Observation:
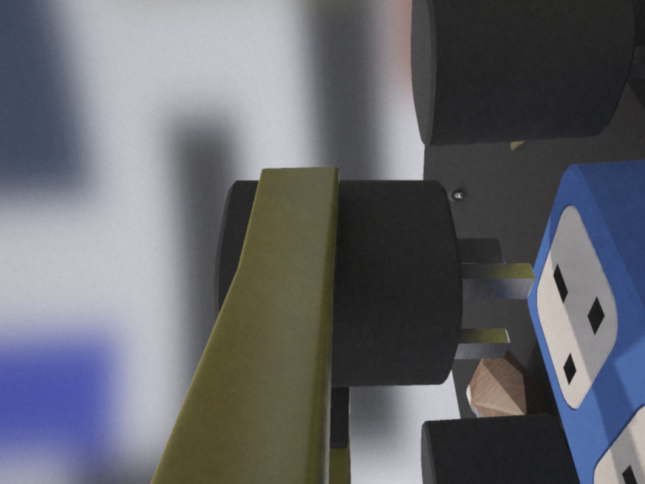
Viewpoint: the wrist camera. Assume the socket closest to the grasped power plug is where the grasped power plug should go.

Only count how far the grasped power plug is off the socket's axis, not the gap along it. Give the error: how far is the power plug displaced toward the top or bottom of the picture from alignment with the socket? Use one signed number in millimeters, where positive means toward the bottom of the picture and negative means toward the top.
-7.3 mm

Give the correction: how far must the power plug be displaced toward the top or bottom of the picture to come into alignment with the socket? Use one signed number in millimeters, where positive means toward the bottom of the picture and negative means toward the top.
+7.3 mm

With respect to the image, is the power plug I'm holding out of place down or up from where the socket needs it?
up

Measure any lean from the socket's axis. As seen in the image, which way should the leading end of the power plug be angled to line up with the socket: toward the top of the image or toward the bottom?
top

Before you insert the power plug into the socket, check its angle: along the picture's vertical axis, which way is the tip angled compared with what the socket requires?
Down

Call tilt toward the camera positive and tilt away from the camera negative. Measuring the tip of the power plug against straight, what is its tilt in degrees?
-3°

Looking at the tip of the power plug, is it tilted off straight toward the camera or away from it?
Away

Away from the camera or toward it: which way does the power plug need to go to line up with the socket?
away

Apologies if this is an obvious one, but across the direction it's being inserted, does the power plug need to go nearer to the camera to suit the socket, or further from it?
further

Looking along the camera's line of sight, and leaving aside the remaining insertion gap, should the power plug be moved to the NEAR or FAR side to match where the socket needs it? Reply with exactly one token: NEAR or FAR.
FAR
